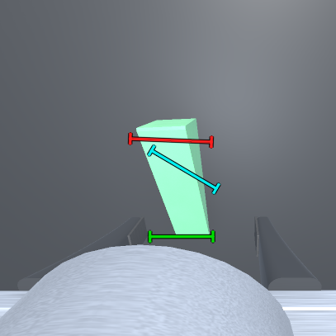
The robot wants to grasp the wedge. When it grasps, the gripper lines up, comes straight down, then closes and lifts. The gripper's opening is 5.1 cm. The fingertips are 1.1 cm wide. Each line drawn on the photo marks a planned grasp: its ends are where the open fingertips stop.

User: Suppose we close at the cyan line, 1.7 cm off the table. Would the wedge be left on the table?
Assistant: Yes.
